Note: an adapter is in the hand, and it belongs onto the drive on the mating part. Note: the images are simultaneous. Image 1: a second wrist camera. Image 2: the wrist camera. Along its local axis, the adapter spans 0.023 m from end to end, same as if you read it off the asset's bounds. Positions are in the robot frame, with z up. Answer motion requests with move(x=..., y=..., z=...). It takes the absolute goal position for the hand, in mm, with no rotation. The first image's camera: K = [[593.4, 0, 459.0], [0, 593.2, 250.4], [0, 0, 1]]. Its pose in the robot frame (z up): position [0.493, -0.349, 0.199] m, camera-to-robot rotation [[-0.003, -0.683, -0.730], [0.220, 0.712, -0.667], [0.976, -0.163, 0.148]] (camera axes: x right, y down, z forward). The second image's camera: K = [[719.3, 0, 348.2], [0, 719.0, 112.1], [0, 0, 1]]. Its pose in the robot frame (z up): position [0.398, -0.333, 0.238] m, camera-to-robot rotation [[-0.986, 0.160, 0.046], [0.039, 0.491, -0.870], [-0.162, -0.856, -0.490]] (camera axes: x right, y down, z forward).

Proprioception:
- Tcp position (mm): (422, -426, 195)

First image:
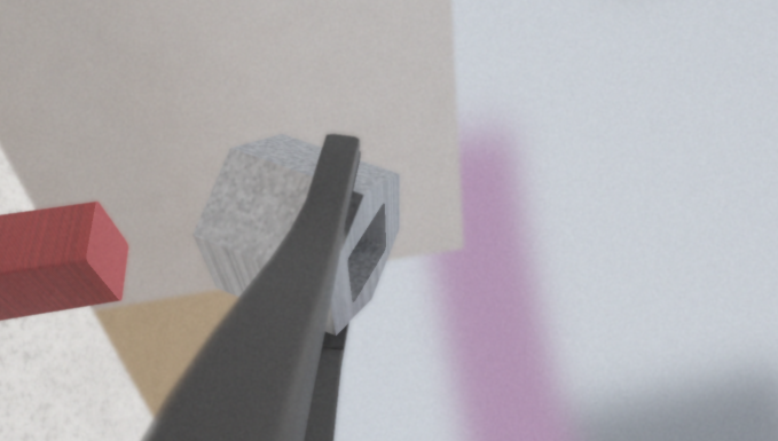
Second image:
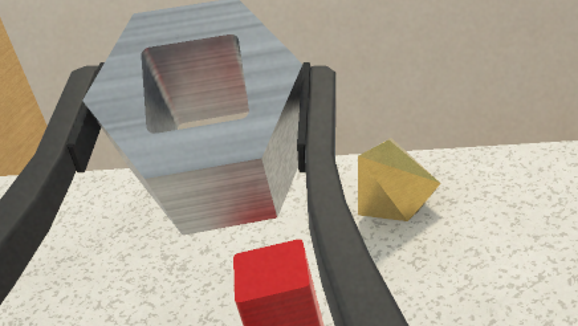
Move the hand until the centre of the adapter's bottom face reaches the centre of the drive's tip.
move(x=419, y=-424, z=172)
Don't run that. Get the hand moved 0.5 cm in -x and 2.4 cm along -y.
move(x=417, y=-450, z=195)
